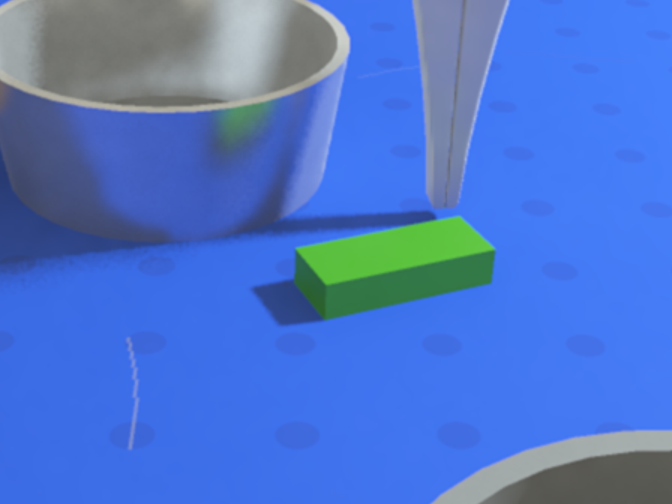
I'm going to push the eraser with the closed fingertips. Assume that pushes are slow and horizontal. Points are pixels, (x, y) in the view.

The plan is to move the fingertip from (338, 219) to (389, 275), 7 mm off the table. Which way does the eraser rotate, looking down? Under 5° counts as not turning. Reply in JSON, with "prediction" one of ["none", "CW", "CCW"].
{"prediction": "CCW"}
